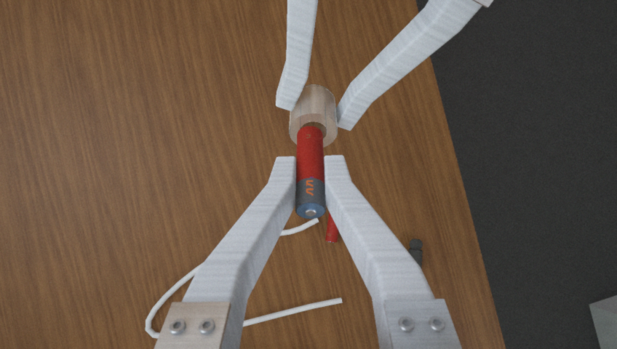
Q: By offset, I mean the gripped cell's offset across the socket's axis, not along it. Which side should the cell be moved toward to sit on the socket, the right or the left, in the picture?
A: right
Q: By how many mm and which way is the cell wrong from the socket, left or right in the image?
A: 1.8 mm left
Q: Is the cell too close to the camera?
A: No.
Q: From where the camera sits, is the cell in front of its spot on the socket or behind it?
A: behind
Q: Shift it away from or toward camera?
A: Toward
